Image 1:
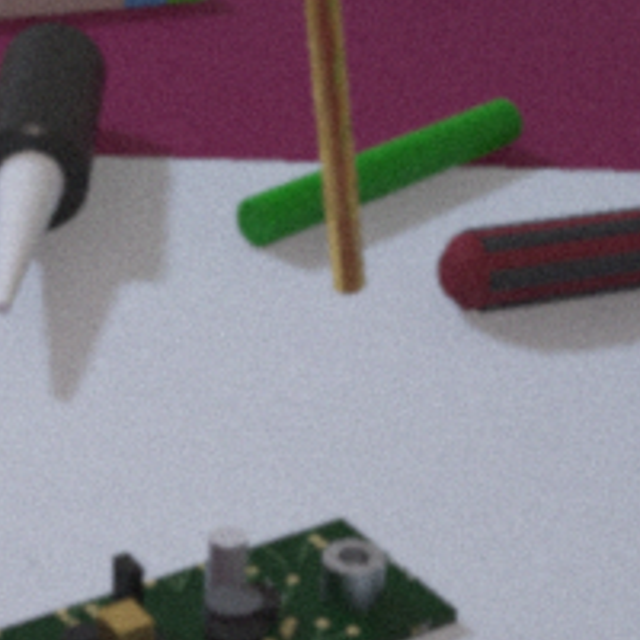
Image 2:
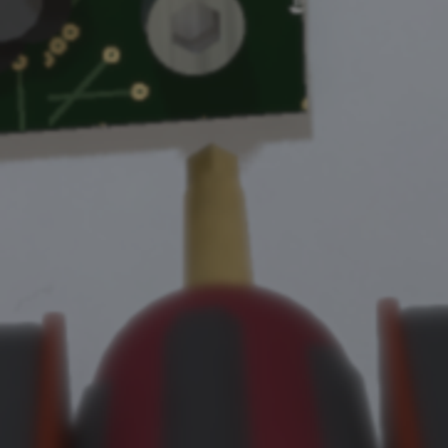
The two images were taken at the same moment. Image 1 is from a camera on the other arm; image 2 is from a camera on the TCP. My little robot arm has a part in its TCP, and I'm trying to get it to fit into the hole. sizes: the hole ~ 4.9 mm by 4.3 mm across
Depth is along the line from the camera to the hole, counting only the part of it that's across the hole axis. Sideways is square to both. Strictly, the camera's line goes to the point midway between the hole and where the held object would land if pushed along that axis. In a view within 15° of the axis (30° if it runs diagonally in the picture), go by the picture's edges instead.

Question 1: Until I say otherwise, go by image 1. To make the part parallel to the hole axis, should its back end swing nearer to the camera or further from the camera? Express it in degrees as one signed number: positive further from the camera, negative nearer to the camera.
-0.8
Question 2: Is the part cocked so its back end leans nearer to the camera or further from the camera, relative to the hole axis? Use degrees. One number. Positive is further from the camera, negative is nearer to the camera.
0.8
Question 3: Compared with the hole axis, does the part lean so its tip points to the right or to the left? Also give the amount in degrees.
right, 8.5°
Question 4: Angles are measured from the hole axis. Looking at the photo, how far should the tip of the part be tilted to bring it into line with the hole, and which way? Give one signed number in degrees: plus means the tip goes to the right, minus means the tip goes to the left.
-8.5°
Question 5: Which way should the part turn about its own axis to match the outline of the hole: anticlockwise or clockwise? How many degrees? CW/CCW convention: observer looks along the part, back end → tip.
0.0°
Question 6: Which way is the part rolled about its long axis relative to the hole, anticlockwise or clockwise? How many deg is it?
0.0°
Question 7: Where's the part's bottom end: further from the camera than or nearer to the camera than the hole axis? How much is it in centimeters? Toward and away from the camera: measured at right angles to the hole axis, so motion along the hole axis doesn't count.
nearer, 0.2 cm
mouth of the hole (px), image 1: (354, 556)
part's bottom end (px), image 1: (350, 289)
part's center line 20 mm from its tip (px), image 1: (335, 140)
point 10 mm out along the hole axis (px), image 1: (358, 491)
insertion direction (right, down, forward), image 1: [-0.11, 0.92, 0.38]
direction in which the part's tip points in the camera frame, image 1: [0.04, 0.93, 0.38]
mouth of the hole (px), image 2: (195, 27)
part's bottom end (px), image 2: (212, 170)
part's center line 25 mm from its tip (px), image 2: (217, 254)
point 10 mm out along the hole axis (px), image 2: (210, 57)
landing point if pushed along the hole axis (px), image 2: (153, 30)
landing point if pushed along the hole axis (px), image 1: (331, 564)
